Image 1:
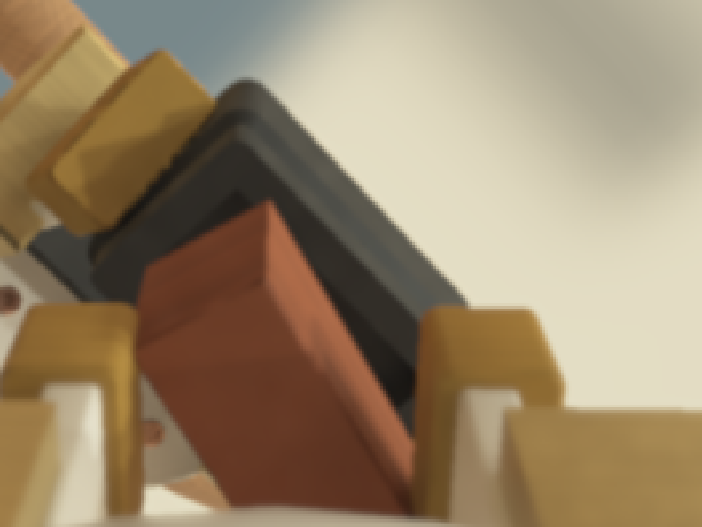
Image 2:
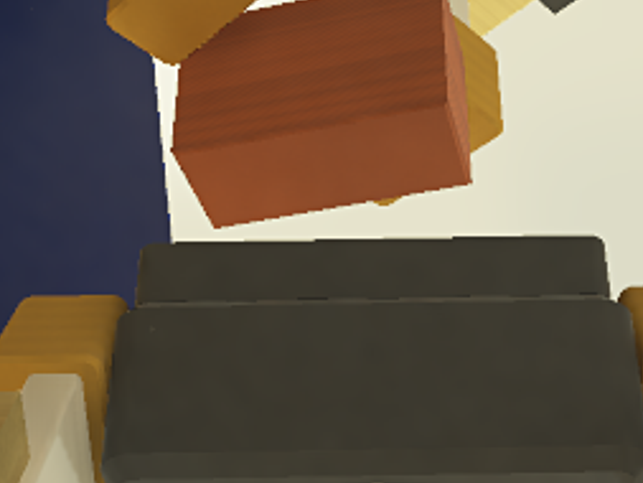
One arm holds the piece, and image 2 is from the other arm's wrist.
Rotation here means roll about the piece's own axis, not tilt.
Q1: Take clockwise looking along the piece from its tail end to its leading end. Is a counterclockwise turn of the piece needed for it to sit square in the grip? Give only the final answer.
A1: No
